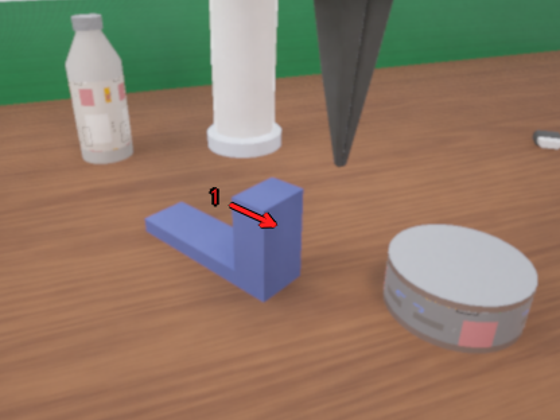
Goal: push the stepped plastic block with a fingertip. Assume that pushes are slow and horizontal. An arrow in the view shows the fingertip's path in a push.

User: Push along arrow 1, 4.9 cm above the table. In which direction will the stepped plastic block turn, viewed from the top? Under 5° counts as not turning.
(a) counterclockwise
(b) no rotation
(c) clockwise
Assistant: b
